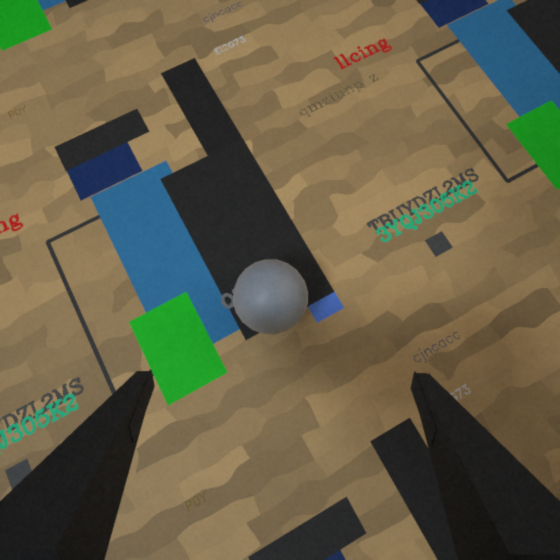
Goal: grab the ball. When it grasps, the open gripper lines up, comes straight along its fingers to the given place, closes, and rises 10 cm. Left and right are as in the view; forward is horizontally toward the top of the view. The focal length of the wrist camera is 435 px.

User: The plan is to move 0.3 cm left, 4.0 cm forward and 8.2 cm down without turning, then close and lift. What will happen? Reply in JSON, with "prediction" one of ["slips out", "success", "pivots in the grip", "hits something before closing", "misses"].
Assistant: {"prediction": "success"}
